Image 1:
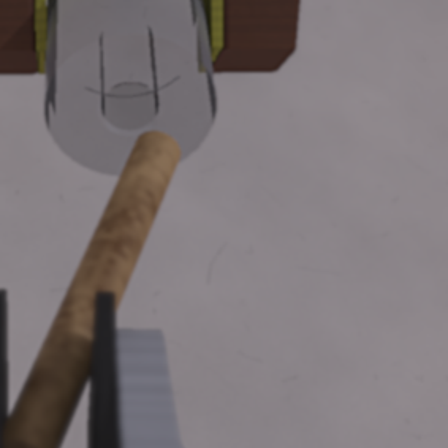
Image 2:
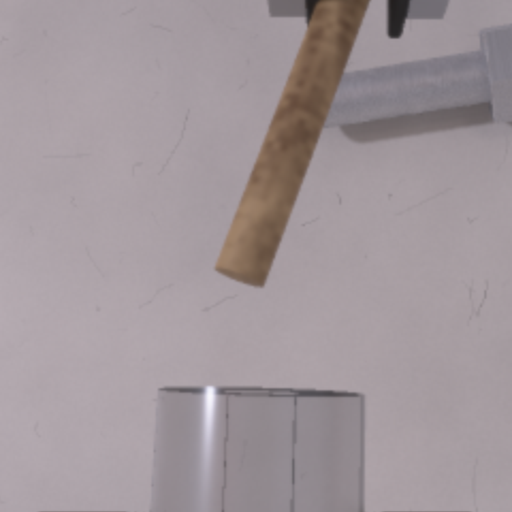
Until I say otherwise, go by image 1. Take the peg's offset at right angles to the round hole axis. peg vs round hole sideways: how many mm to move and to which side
3 mm, left
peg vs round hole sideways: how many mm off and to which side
3 mm, right
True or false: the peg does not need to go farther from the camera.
False
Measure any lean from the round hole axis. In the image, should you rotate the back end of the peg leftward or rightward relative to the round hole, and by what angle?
Rightward, 18°
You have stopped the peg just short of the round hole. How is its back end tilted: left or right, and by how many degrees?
Left, 18°
